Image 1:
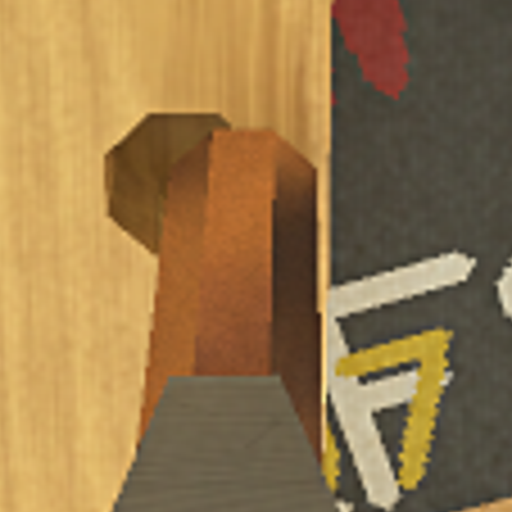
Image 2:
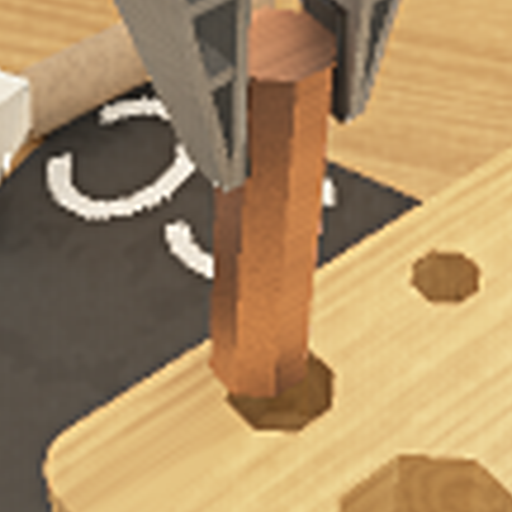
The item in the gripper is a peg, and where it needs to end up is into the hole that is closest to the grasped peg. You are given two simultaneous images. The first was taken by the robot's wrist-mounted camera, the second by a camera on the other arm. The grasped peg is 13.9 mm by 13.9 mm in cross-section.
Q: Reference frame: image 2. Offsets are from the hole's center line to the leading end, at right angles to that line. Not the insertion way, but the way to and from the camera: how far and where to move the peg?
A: 5 mm closer to the camera

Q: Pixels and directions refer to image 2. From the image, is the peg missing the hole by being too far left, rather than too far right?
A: Yes

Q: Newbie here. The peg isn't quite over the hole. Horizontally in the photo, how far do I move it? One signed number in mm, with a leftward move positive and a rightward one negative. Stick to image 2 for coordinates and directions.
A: -3 mm

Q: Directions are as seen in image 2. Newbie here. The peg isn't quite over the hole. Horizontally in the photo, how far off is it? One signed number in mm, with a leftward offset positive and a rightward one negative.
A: +3 mm

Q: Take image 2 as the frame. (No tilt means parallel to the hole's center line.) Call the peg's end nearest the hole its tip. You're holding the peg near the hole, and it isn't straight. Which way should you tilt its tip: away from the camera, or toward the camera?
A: away

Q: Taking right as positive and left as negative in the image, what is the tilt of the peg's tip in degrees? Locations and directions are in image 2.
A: -4°

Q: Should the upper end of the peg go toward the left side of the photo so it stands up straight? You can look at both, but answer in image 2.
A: Yes

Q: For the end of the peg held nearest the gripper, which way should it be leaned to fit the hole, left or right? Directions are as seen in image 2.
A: left
